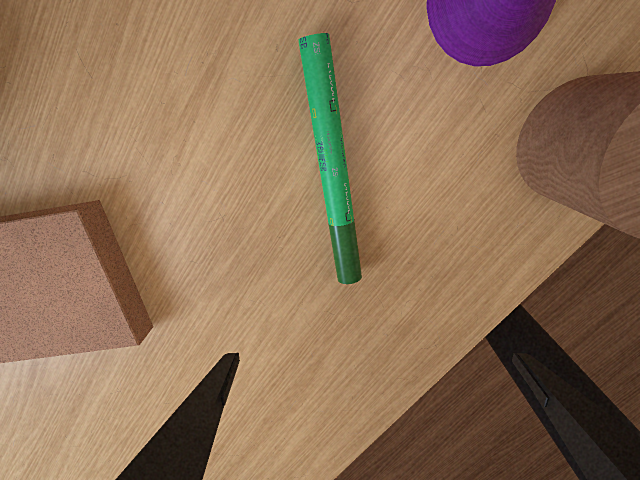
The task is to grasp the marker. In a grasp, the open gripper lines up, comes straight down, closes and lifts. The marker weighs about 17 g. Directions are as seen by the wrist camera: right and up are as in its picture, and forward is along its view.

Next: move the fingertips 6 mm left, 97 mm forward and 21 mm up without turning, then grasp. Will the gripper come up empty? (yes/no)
no

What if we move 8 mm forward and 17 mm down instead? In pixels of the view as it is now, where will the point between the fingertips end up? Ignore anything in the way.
(371, 392)

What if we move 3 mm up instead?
(374, 349)
